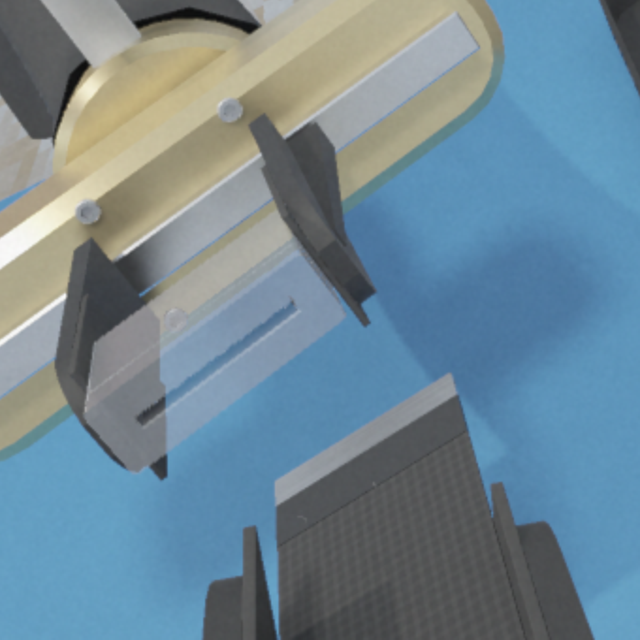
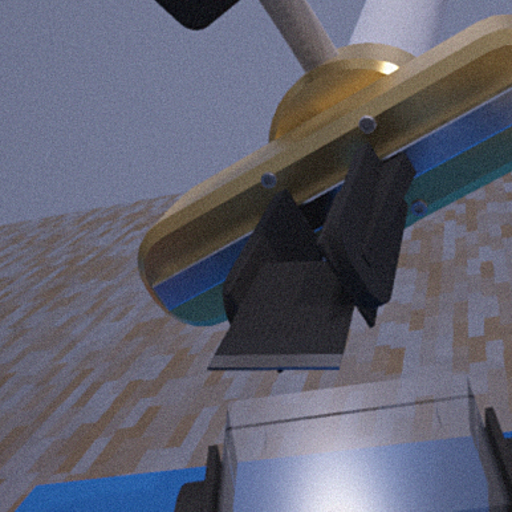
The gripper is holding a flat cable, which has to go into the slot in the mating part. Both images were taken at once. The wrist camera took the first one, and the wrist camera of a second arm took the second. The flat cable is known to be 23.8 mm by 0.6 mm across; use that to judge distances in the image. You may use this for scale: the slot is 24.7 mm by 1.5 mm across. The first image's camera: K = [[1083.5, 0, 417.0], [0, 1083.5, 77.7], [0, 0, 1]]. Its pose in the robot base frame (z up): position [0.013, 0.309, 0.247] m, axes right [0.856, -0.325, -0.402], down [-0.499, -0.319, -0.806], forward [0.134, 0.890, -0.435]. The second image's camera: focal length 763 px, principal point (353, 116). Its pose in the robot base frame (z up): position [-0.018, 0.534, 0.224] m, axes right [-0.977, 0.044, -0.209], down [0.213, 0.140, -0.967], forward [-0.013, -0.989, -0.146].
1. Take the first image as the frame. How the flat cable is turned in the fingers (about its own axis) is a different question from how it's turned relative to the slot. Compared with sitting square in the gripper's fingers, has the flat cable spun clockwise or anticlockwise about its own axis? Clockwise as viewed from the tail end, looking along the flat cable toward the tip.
anticlockwise
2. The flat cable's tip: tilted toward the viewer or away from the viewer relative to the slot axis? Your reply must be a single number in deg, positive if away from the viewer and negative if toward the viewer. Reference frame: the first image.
-10.3
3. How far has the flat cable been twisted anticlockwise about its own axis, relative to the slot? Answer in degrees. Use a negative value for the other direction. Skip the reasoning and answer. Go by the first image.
0.4
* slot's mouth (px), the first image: (217, 364)
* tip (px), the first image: (363, 428)
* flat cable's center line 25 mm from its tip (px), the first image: (388, 605)
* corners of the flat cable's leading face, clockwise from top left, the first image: (277, 479), (447, 373), (450, 377), (280, 483)
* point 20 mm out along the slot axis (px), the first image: (228, 435)
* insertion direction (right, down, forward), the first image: [-0.23, -0.14, 0.96]
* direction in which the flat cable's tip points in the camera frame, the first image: [-0.14, -0.35, 0.93]
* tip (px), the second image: (272, 368)
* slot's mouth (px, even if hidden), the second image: (351, 417)
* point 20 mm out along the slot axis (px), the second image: (341, 333)
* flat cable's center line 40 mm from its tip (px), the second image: (311, 269)
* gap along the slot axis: 23.3 mm
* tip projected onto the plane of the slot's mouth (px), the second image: (270, 471)
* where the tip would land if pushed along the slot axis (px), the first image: (331, 349)
